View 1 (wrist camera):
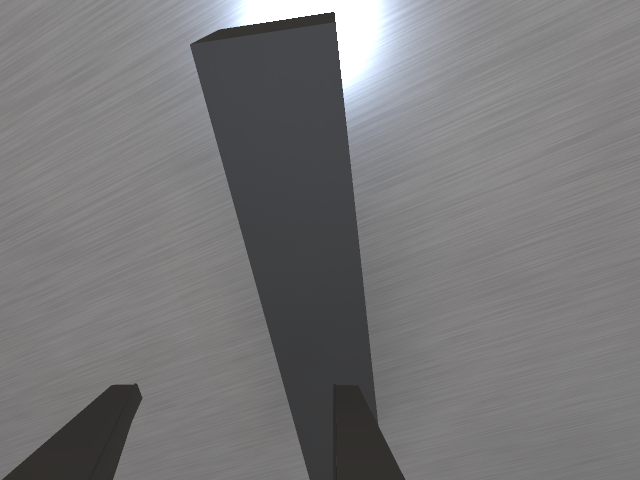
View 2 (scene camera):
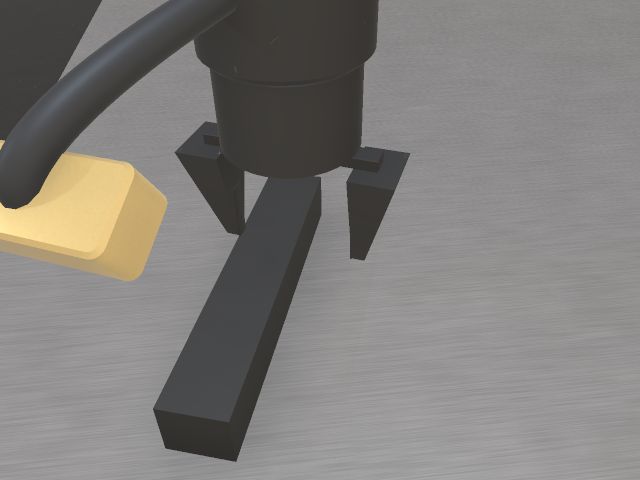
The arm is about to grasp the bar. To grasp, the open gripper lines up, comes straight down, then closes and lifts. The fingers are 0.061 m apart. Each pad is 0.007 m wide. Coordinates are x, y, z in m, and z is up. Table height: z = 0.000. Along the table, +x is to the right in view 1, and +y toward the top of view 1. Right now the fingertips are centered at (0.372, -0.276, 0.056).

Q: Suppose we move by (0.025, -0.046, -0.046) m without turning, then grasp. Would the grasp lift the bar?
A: Yes.

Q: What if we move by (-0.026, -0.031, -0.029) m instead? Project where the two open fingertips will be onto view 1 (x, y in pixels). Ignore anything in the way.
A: (120, 381) and (267, 381)

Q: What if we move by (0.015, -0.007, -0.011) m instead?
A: (198, 379) and (375, 379)

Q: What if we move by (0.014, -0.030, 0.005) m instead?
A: (193, 459) and (371, 461)

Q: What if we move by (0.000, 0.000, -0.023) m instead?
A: (163, 338) and (332, 338)

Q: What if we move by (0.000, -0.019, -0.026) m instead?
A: (176, 367) and (331, 367)
